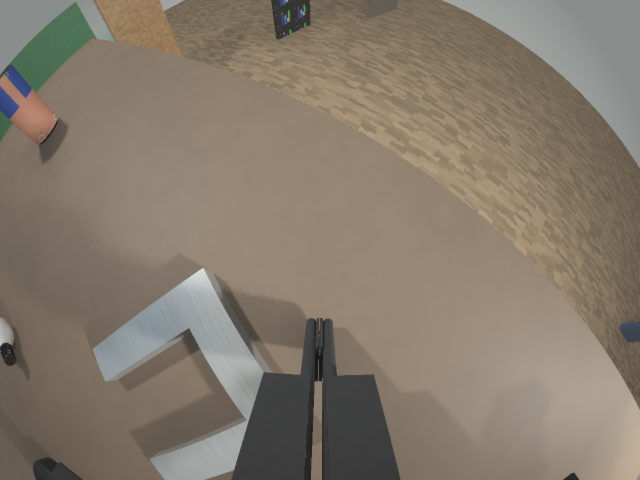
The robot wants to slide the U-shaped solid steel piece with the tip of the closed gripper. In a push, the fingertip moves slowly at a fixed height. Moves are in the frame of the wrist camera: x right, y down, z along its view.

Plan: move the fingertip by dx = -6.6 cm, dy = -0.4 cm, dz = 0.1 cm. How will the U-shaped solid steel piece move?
It slides, and turns counterclockwise by about 25° (seen from above).
